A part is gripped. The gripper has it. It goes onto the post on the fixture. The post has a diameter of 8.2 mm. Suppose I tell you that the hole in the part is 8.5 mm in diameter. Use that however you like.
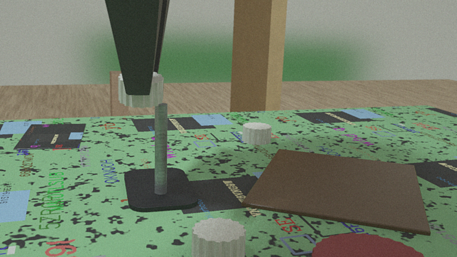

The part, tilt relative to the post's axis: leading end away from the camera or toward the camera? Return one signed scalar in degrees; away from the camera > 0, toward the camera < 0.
10.1
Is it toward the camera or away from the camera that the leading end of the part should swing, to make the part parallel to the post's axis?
toward
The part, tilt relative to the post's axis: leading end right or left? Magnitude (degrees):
left, 1.0 degrees
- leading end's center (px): (140, 99)
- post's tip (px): (161, 104)
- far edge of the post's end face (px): (161, 102)
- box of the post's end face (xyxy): [154, 102, 167, 105]
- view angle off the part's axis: 68.4 degrees
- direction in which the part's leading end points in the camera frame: [-0.08, 0.91, 0.41]
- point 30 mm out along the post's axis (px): (161, 57)
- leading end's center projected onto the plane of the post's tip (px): (140, 103)
